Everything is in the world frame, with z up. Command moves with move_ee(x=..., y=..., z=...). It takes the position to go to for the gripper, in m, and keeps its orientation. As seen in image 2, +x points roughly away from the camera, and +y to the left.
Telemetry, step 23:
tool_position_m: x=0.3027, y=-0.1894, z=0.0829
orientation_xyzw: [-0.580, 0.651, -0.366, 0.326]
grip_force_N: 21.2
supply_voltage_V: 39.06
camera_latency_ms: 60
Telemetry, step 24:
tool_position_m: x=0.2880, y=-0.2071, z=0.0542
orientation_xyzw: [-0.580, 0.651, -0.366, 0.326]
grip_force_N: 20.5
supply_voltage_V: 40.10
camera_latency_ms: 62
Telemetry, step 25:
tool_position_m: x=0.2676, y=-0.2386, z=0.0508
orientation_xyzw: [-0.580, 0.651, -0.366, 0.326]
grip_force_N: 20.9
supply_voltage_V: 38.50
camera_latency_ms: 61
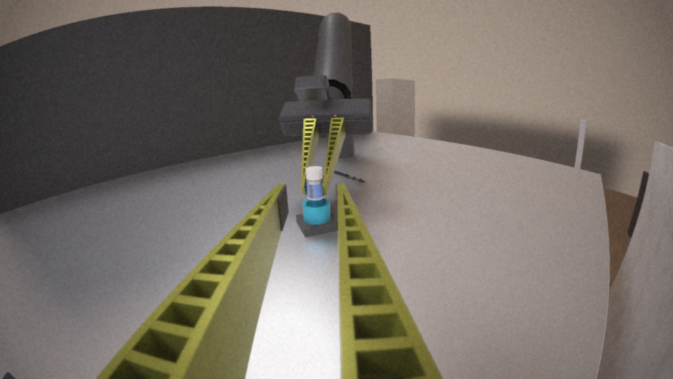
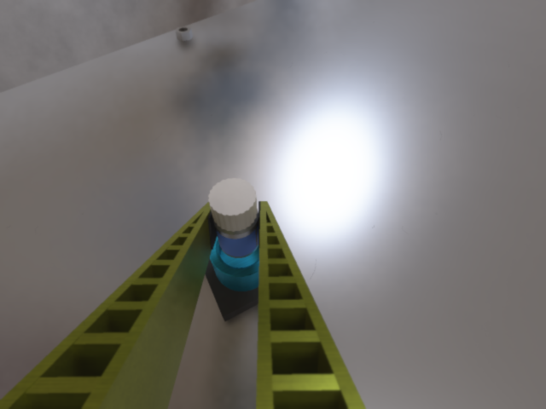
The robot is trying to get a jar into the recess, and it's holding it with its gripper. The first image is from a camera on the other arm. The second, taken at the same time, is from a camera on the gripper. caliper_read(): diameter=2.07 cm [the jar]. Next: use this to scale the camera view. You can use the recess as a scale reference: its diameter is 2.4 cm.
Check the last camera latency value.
61 ms
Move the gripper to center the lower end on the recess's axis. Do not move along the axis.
move_ee(x=0.2678, y=-0.2386, z=0.0508)
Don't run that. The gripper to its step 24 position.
move_ee(x=0.2880, y=-0.2071, z=0.0542)
